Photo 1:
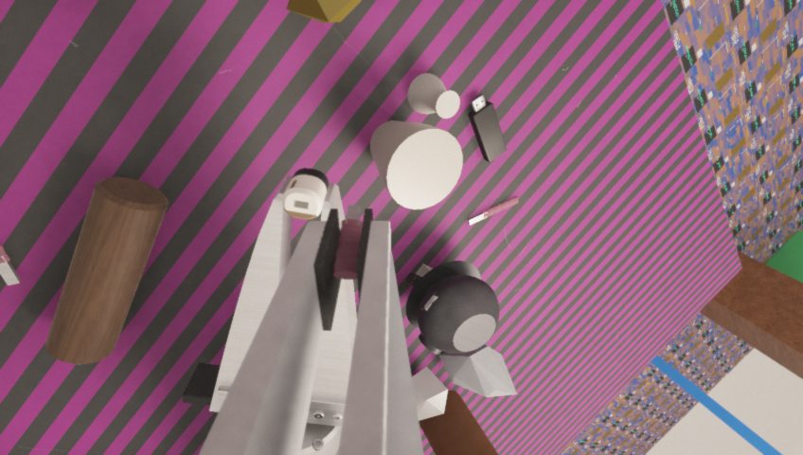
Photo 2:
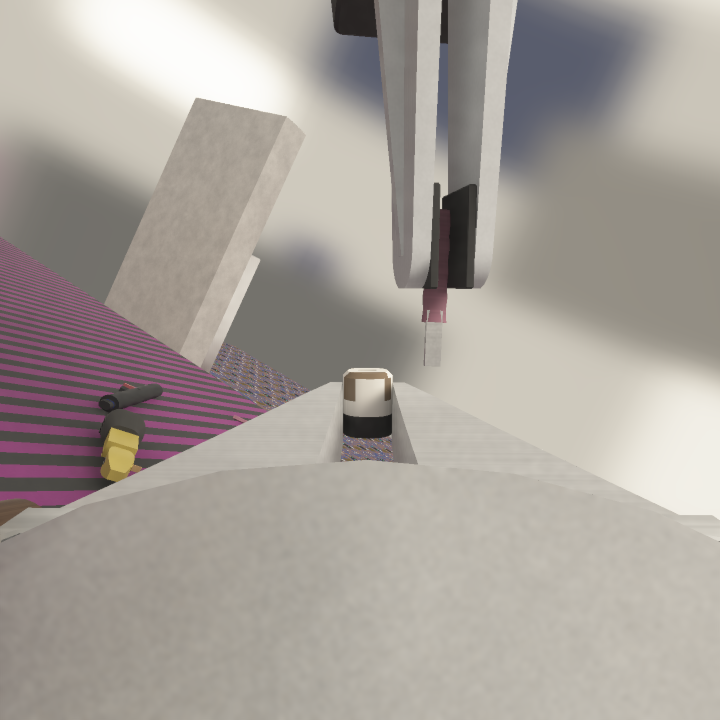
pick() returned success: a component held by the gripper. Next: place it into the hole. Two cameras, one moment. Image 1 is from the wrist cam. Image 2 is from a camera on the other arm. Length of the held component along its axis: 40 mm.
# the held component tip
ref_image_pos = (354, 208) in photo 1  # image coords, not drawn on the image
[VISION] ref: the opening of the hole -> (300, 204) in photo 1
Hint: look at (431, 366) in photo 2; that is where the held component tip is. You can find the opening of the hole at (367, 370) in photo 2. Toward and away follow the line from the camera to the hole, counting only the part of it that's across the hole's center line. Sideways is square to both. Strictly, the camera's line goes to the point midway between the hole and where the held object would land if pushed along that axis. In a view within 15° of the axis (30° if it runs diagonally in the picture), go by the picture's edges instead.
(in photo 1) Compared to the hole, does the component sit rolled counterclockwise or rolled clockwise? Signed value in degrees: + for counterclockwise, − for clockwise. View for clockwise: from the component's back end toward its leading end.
3
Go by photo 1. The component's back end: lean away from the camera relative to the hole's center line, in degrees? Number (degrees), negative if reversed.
-8
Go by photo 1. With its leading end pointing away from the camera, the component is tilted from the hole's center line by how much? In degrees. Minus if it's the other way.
8
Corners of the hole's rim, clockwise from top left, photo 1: (293, 199), (308, 202), (308, 209), (293, 207)
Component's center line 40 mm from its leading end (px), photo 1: (346, 275)
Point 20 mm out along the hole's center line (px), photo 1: (285, 240)
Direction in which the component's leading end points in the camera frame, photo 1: [-0.06, -0.42, 0.91]
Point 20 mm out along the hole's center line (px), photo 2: (367, 290)
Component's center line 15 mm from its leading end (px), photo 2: (434, 307)
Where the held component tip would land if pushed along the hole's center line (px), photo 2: (431, 369)
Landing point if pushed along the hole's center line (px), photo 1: (354, 206)
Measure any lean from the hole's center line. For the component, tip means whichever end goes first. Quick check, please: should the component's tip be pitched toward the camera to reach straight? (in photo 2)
No
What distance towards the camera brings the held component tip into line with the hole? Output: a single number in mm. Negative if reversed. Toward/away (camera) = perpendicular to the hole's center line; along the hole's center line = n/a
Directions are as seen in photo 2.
3.5
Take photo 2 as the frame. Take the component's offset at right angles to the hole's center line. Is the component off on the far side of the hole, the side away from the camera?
Yes
